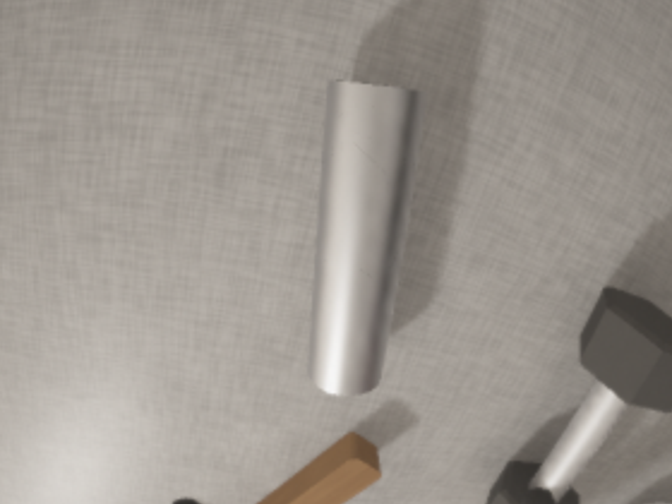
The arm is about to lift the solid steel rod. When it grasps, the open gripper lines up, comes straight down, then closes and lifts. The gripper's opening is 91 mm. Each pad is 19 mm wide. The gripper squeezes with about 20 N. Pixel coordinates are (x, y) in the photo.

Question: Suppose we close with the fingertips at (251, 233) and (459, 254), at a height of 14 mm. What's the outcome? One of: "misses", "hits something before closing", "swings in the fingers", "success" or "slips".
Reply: success
